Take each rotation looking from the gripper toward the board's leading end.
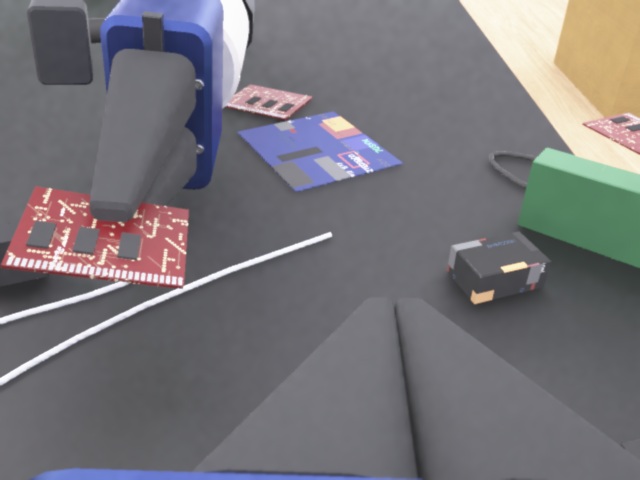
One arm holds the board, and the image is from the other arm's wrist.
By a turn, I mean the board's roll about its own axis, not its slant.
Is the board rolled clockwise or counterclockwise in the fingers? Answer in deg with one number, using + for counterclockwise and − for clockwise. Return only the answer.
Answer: 10
